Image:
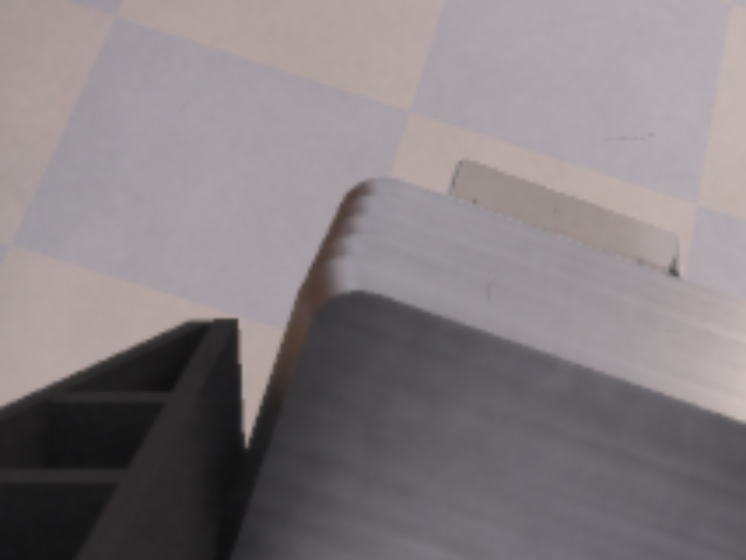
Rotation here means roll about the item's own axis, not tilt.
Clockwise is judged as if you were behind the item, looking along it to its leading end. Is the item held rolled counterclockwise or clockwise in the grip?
clockwise
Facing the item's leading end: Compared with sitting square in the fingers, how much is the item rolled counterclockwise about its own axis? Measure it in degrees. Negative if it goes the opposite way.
19.4
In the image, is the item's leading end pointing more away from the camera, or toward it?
away
